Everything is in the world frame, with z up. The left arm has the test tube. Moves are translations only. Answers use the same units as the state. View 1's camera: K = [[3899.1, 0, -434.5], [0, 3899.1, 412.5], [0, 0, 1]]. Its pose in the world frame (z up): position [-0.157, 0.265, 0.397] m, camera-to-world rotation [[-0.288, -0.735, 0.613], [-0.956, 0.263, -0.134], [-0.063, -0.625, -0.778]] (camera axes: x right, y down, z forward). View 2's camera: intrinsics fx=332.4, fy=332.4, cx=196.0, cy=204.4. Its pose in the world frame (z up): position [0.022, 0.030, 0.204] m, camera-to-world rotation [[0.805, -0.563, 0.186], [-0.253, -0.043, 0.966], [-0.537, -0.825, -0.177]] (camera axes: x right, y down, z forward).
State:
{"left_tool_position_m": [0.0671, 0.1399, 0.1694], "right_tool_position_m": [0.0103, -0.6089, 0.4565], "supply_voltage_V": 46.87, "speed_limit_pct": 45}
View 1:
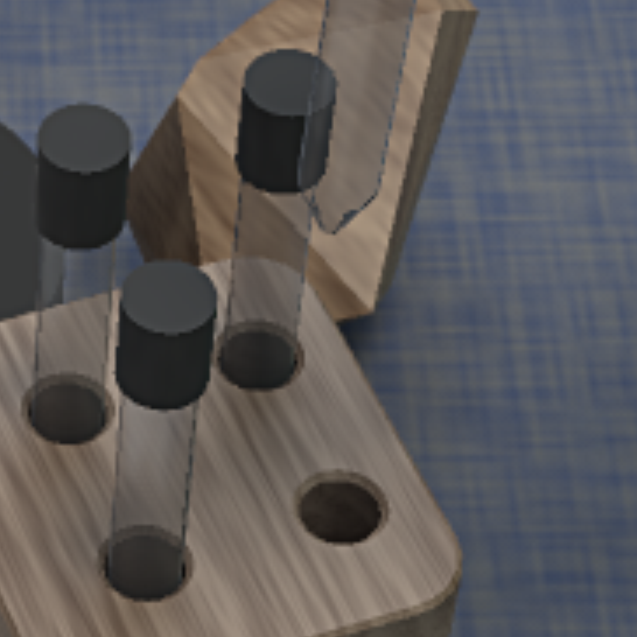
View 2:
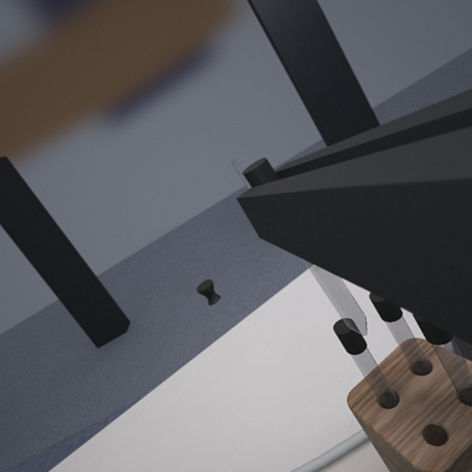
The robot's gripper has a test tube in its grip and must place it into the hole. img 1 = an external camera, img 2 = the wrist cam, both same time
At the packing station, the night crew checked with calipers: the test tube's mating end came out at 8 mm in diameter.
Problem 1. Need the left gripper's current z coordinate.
0.1694 m
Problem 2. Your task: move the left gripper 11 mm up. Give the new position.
[0.0671, 0.1399, 0.1804]
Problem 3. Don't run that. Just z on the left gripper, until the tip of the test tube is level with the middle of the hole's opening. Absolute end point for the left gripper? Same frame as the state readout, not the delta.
[0.0671, 0.1399, 0.1198]
